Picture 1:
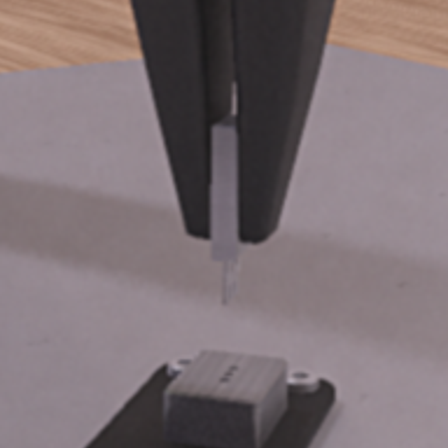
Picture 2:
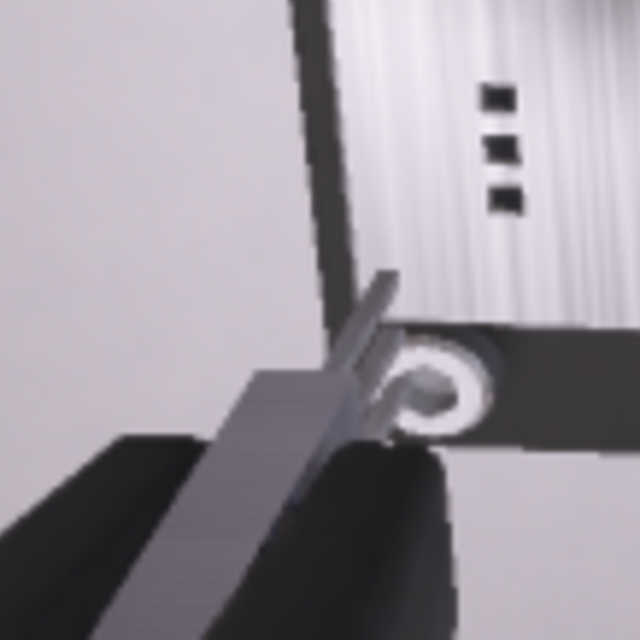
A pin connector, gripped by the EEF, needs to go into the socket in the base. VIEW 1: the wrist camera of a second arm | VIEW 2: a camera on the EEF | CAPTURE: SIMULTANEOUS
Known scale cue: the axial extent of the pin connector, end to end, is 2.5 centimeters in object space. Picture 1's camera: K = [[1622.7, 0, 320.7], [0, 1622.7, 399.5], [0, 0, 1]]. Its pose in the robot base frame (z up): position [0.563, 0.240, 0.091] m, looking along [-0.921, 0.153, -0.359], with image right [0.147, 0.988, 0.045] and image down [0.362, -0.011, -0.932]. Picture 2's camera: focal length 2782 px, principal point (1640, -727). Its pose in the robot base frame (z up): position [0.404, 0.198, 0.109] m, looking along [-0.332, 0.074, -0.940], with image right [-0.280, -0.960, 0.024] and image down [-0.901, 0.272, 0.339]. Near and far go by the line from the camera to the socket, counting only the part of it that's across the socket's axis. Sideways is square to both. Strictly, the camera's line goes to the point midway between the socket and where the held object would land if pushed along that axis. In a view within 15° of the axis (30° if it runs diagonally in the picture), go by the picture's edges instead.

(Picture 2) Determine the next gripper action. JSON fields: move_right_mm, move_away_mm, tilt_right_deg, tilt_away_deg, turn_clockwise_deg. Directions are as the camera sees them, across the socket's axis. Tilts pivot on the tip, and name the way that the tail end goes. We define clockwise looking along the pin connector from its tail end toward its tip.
{"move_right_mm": 0.1, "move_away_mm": 0.2, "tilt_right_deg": 0, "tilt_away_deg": 0, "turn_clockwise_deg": 0}

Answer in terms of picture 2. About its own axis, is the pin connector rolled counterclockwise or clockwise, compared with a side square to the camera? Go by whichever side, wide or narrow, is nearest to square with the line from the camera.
Counterclockwise
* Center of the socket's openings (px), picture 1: (228, 373)
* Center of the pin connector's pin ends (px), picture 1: (230, 298)
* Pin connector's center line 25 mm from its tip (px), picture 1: (233, 122)
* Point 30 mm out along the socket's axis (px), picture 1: (233, 168)
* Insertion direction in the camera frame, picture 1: [-0.05, 0.93, 0.36]
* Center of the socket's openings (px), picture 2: (501, 150)
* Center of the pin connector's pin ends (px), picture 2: (393, 333)
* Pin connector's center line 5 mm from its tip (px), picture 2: (340, 429)
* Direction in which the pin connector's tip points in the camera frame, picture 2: [-0.03, -0.34, 0.94]
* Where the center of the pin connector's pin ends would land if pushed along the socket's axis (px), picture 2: (501, 145)
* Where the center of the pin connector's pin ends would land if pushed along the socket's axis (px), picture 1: (228, 374)
